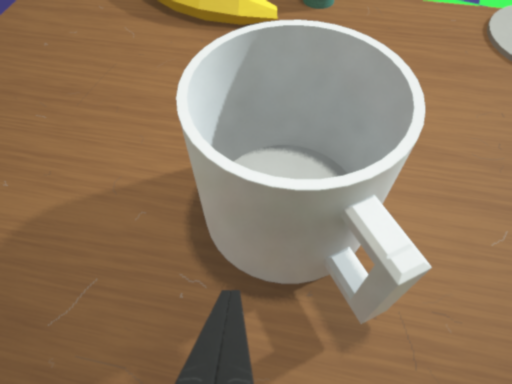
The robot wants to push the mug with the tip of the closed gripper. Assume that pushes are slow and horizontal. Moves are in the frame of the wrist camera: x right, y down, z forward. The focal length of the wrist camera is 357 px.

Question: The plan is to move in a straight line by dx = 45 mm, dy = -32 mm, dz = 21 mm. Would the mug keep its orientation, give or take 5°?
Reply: No

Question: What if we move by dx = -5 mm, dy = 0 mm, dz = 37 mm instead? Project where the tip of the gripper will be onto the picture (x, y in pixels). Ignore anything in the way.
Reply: (225, 274)

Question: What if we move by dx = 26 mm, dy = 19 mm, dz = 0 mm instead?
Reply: (312, 359)

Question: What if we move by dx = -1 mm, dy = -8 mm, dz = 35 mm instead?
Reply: (234, 257)

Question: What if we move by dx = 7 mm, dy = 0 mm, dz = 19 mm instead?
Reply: (252, 285)

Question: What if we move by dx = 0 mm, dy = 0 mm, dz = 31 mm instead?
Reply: (236, 277)

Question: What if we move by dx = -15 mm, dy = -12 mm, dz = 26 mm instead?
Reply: (196, 250)

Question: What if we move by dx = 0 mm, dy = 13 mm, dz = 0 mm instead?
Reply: (231, 339)
